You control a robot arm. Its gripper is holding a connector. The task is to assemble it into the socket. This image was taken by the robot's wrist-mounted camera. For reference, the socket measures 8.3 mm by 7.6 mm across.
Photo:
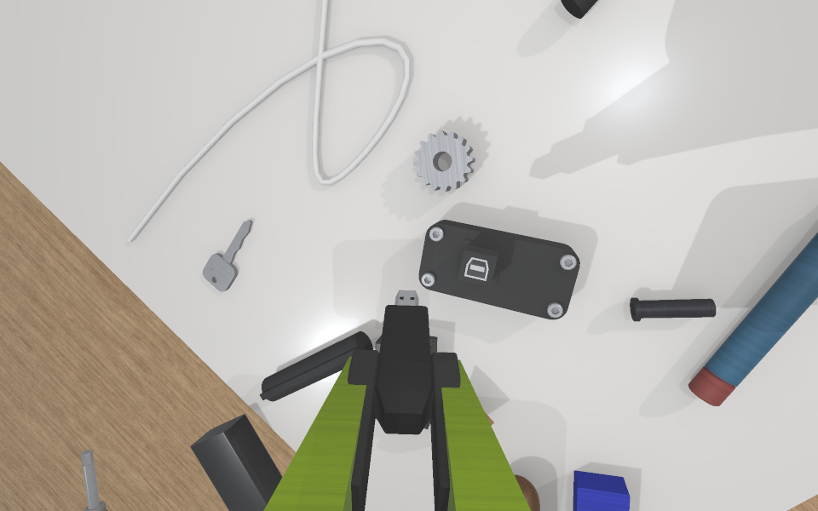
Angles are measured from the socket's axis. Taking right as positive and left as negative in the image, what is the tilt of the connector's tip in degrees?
-14.7°
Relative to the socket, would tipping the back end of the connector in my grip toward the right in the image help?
No
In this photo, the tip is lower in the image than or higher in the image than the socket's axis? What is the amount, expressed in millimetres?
lower, 1.3 mm
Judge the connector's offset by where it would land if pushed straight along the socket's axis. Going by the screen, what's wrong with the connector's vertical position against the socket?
It's low
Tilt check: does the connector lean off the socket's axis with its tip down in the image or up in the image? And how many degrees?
up, 11.8 deg
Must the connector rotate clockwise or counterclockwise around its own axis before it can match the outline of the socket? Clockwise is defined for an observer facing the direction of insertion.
clockwise
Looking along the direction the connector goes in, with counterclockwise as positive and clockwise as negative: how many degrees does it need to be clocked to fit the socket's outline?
-6.0°
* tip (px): [407, 299]
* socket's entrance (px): [477, 268]
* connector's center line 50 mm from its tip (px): [403, 410]
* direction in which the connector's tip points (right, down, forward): [0.00, -0.40, 0.92]
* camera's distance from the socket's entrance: 17.4 cm
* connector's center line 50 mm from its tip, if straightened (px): [345, 367]
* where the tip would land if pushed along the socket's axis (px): [434, 268]
